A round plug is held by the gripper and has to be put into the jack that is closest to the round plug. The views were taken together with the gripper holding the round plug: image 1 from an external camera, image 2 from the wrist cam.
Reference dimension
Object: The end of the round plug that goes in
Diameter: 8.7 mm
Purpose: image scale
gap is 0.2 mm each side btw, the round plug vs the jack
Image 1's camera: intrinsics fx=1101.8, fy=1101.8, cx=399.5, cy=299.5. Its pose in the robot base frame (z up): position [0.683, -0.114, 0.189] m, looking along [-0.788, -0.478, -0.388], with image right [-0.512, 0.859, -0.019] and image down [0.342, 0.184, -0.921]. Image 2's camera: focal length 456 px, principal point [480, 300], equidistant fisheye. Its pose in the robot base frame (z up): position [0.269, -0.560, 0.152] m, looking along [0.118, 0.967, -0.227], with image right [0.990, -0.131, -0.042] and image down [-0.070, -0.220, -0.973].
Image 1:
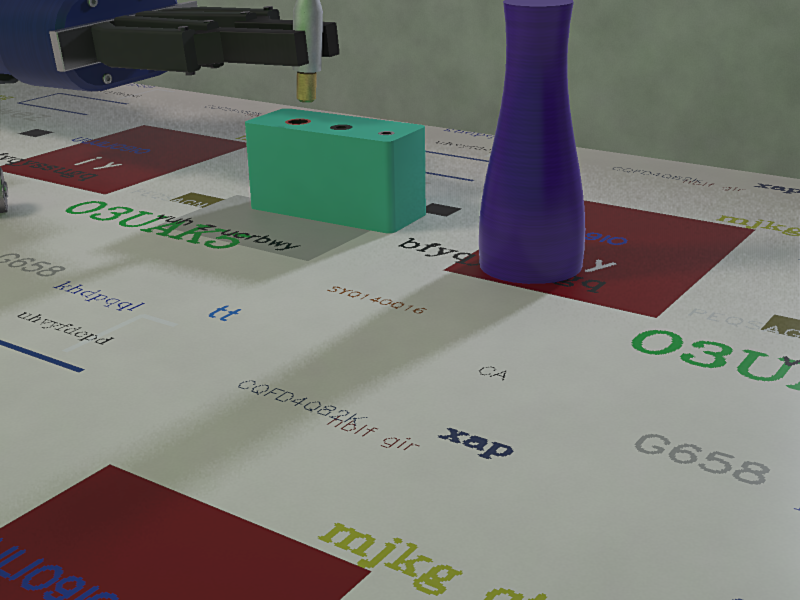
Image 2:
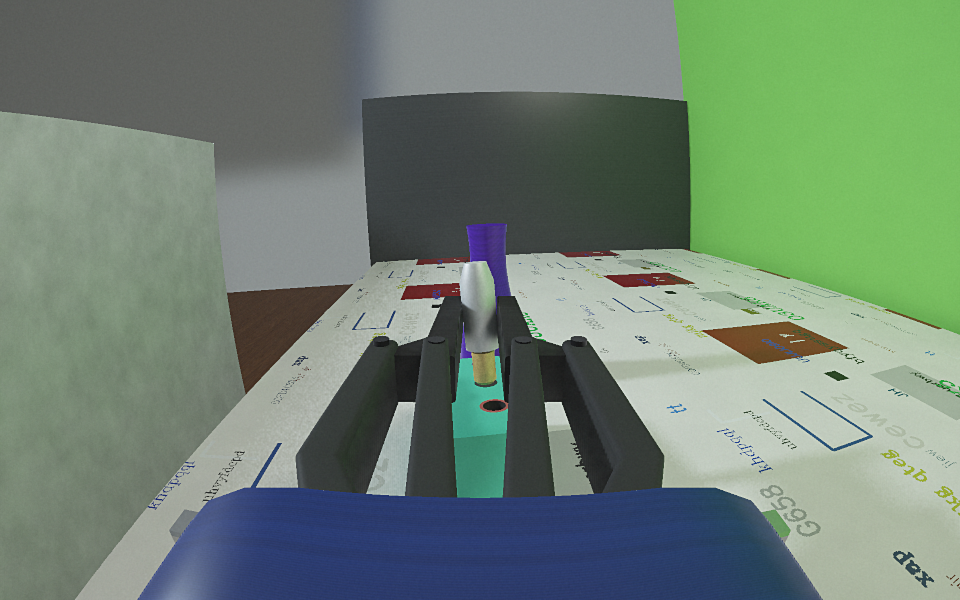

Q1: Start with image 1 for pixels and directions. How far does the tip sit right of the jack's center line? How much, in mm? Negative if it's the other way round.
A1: 4.0
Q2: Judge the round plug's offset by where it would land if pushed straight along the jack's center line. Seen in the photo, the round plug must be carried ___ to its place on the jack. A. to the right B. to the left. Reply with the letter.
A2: B
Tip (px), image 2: [485, 382]
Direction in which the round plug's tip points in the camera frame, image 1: [-0.05, 0.92, 0.39]
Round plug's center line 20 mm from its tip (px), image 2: [481, 332]
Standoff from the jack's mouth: 9.0 mm
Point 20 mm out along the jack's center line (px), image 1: [295, 76]
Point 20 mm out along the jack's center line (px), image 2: [492, 357]
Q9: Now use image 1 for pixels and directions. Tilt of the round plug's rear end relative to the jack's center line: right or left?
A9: Right
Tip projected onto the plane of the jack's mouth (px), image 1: [307, 121]
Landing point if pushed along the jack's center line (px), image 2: [486, 403]
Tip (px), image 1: [306, 101]
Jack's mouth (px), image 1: [298, 121]
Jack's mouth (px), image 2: [494, 405]
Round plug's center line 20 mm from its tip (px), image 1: [307, 55]
